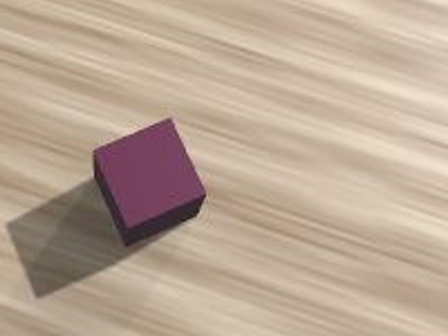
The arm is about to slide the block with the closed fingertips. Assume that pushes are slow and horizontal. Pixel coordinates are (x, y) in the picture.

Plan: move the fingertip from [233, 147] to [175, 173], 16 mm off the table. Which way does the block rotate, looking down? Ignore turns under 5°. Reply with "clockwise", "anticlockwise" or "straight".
straight
